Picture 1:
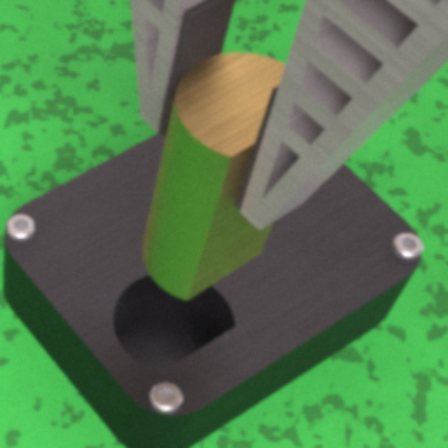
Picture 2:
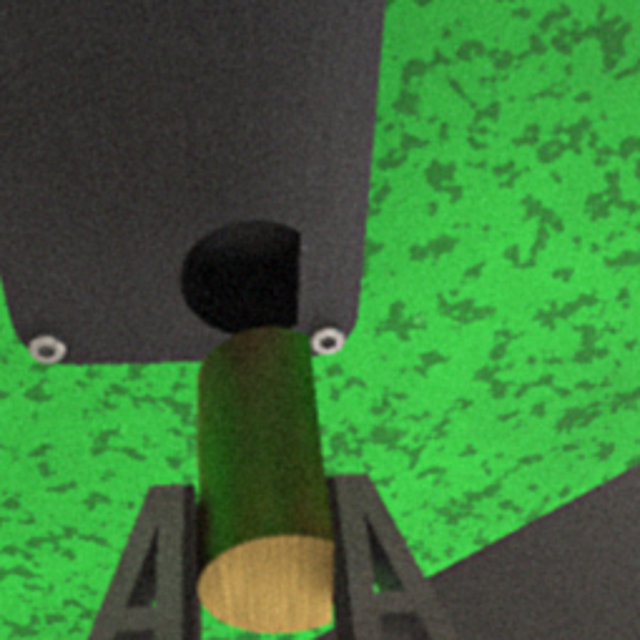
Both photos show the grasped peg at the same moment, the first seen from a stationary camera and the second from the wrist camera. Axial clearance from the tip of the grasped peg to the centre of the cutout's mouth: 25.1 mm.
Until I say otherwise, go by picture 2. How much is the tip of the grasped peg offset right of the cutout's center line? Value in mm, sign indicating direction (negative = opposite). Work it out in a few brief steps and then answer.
Tip at (268, 381), cutout at (253, 281)
Gap along the axis ≈ 25.1 mm
Pushed straight in, it lands at (261, 279)
Its miss has a component of 7.7 px right
Scale that way ≈ 5.8 px/mm
Offset = 7.7 / 5.8 = 1.3 mm
Answer: 1.3
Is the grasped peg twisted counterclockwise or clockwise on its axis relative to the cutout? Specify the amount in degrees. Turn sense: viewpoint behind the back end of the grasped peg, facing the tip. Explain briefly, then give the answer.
Across its tip, its midline runs from (212, 385) to (324, 378)
Matched to the cutout, that would run from (212, 383) to (324, 380)
So it's rolled about 2° counterclockwise
Answer: counterclockwise, 2 deg
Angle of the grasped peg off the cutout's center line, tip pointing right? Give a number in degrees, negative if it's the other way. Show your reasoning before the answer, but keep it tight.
Tip at (268, 381)
30 mm back along its center line: (280, 535)
If it were straight, that would be at (280, 535)
The difference has a component of 0.0 px left
At about 7.3 px/mm, that's 0.0 / 7.3 = 0.0 mm
Its back end leans asin(0.0 / 30) = 0° that way
Answer: 0
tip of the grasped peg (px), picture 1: (201, 253)
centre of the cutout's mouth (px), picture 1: (174, 322)
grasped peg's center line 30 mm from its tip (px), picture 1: (235, 143)
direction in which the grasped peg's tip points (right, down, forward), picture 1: [-0.02, 0.48, 0.87]
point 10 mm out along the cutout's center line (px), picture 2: (256, 319)
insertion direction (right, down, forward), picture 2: [-0.07, -0.75, 0.66]
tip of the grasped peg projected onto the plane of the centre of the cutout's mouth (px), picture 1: (179, 325)
